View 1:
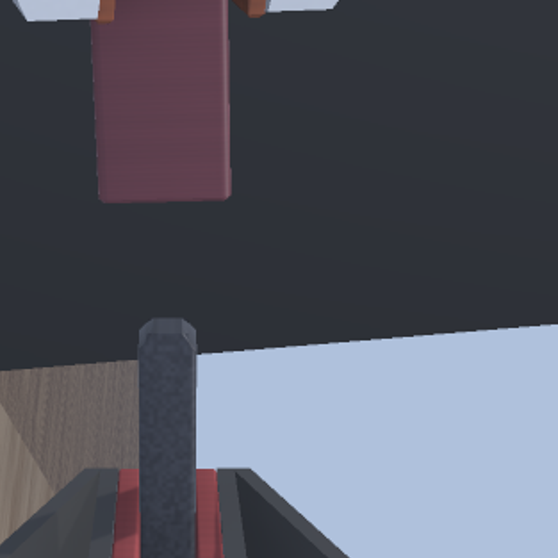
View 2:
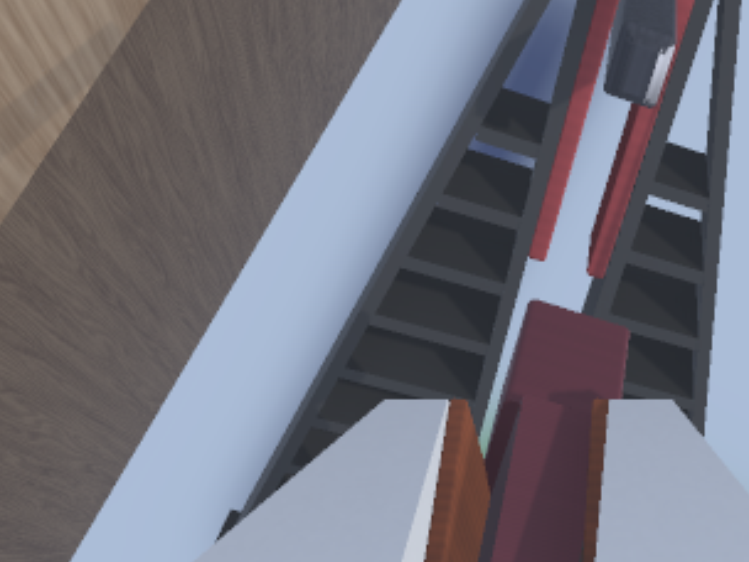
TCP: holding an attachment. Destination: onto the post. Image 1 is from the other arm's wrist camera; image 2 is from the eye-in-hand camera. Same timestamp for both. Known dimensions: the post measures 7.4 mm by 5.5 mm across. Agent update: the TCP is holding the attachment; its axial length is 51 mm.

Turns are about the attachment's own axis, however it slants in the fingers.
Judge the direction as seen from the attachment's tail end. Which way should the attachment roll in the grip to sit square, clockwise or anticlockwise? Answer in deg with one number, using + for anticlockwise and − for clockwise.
20
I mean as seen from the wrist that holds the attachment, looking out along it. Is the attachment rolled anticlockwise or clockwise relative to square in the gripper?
clockwise
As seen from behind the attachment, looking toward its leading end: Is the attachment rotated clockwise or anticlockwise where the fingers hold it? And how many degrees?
20 degrees clockwise
